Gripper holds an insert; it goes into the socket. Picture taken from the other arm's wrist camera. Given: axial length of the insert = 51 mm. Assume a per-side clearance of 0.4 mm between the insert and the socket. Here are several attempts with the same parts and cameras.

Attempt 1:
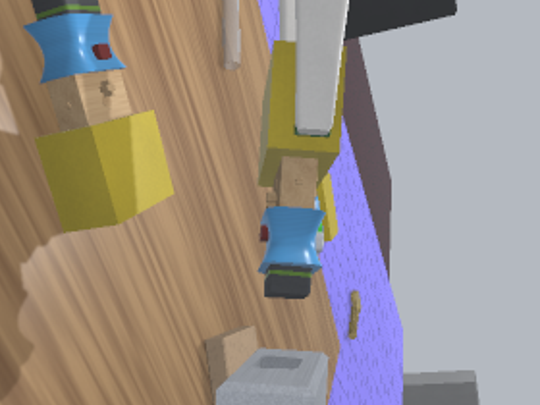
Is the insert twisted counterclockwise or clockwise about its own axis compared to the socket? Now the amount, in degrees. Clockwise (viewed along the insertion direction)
Counterclockwise, 12 degrees
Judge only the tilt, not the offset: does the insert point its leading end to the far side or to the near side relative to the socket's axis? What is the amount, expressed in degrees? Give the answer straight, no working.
Near side, 9 degrees
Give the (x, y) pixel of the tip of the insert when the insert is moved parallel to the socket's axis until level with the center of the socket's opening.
(283,363)

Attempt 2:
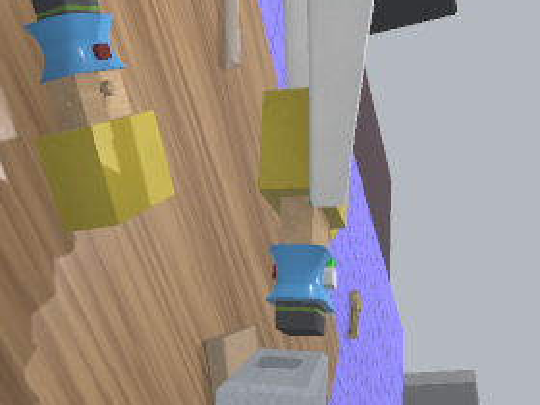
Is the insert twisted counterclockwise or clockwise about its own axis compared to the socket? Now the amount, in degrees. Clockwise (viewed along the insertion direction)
Clockwise, 6 degrees
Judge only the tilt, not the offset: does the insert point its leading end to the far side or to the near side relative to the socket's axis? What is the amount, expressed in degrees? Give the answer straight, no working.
Near side, 14 degrees
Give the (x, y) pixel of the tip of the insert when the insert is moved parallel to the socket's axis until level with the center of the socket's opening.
(299,364)

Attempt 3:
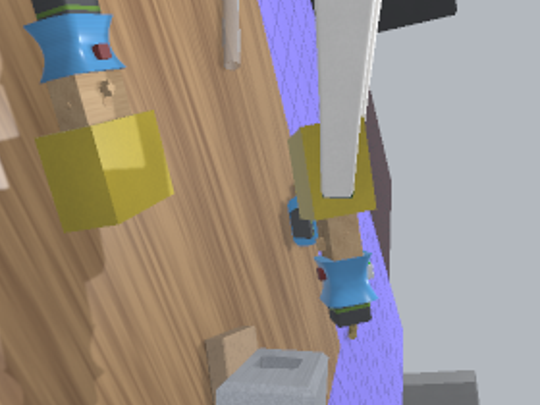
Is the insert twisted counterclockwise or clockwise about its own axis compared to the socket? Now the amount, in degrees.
Counterclockwise, 12 degrees
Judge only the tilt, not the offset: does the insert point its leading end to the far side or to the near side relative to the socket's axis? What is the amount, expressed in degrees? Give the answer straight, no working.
Far side, 4 degrees
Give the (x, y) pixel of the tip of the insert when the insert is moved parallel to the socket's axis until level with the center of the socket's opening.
(349,347)

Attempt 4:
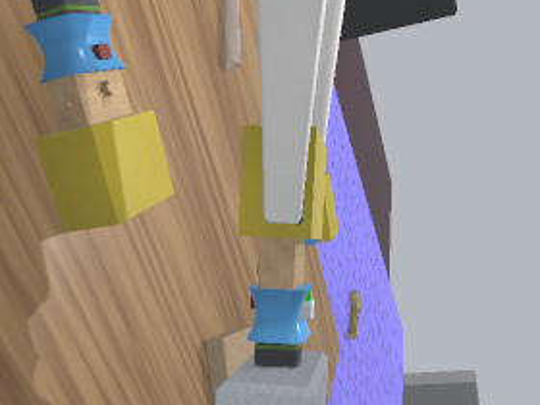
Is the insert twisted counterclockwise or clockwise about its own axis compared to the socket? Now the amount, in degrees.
0 degrees
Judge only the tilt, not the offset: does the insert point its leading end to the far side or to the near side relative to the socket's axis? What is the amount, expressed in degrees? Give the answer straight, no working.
0 degrees
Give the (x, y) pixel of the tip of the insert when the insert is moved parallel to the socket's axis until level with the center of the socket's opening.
(278,362)

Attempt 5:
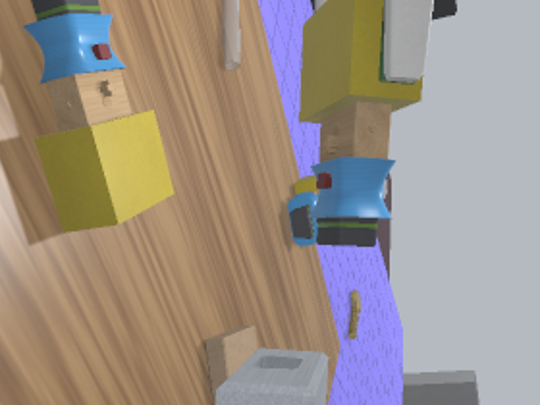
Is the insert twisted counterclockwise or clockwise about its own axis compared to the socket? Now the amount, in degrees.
Counterclockwise, 23 degrees
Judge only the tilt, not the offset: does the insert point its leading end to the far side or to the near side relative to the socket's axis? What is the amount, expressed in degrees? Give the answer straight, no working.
0 degrees
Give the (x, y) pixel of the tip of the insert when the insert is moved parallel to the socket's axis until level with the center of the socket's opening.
(339,366)

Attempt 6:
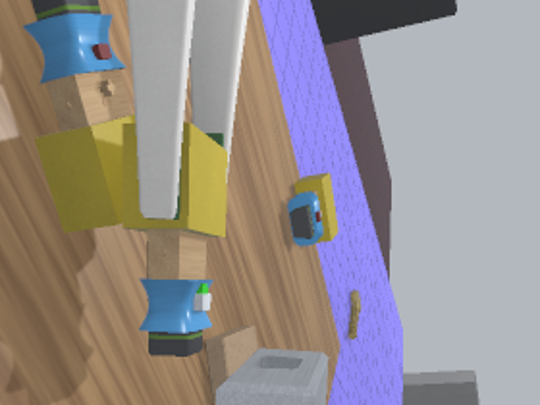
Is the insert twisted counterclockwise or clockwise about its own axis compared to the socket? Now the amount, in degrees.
Clockwise, 2 degrees
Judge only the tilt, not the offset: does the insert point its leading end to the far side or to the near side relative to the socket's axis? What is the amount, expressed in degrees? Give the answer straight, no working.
Near side, 3 degrees
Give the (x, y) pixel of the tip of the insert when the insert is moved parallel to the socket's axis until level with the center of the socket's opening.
(177,355)
